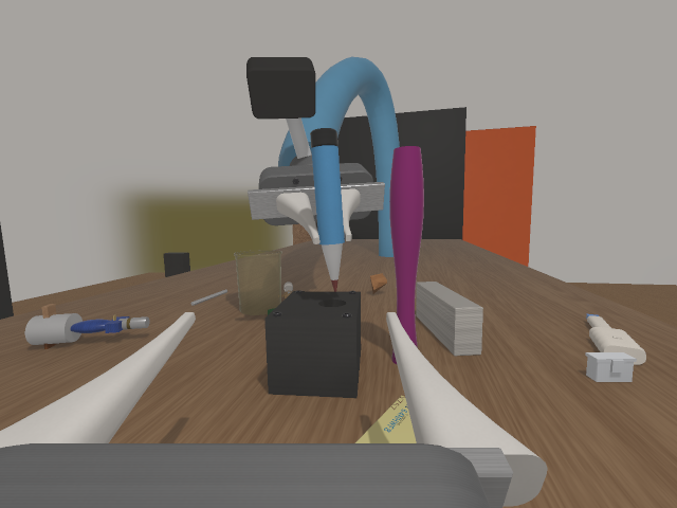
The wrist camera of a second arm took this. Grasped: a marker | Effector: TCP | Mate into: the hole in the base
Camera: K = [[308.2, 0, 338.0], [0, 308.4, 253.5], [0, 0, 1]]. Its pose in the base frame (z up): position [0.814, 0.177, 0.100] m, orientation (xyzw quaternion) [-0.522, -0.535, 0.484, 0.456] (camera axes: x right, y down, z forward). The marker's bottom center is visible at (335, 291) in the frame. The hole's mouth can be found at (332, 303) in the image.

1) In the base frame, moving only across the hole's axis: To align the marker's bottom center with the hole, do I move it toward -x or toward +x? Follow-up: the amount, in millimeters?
Unclear from this view: probably between 5.0 mm -x and 6.0 mm +x. A closer look or another angle would help.
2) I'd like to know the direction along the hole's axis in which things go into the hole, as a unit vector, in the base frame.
[0.00, 0.00, -1.00]
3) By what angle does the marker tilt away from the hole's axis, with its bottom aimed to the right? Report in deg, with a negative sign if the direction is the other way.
3
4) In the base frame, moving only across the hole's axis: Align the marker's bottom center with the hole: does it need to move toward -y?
yes
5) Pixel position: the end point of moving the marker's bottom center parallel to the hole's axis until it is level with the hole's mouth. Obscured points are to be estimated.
(335, 303)
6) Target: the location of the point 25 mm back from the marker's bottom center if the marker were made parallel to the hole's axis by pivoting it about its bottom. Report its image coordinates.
(334, 252)
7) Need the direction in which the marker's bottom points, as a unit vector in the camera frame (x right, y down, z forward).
[0.07, 0.99, 0.15]
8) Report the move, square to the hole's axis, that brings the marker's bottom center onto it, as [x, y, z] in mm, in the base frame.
[0.1, -2.2, 0.0]
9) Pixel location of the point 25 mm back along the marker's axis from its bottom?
(332, 252)
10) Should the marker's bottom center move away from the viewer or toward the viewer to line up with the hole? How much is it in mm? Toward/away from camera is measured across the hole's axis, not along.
Can't tell exactly from this view: somewhere between 4.0 mm toward and 7.0 mm away. A closer look or another angle would help.
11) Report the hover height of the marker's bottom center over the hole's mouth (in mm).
7.9
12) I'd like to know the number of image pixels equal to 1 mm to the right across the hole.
1.5
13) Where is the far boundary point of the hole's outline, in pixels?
(332, 299)
